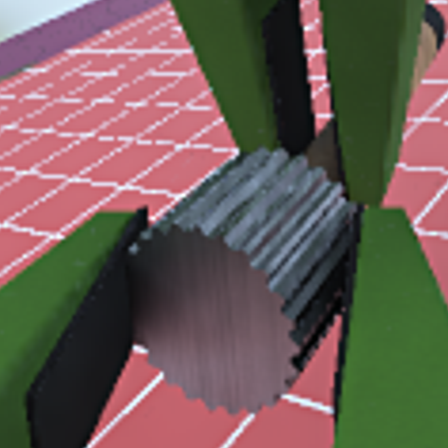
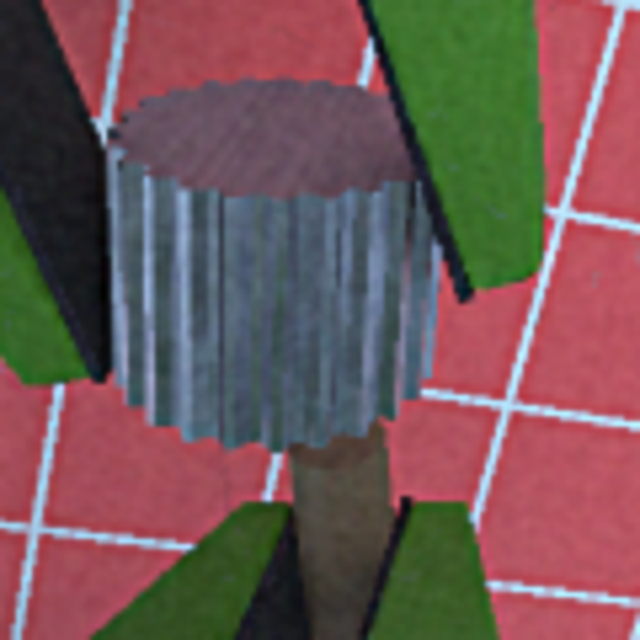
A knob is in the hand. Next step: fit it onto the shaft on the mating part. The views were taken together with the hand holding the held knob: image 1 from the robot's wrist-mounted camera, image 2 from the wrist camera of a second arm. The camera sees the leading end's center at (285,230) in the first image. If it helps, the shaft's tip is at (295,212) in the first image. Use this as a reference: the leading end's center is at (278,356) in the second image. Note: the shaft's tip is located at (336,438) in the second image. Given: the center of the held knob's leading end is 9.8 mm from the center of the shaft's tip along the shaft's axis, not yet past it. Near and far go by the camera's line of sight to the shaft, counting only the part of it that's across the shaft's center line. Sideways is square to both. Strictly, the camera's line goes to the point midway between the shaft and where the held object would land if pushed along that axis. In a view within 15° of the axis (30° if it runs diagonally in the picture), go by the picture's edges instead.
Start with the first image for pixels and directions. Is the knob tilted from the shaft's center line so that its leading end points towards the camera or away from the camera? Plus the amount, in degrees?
4 degrees towards
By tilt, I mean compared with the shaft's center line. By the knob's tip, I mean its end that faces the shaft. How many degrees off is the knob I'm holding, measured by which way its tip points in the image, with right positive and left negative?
6°
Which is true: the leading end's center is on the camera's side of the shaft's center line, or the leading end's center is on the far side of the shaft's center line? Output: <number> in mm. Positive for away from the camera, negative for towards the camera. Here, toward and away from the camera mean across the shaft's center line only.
-4.5
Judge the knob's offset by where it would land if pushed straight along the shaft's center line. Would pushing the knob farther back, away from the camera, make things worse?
No
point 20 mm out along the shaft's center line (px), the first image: (233,306)
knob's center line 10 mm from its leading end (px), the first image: (242,278)
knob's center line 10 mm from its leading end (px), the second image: (281,231)
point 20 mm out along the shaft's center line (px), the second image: (310,205)
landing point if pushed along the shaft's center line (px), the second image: (292,468)
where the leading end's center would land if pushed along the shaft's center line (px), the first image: (311,190)
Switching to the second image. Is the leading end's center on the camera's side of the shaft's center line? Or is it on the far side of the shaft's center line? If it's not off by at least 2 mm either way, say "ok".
camera's side
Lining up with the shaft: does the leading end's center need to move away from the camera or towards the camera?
away
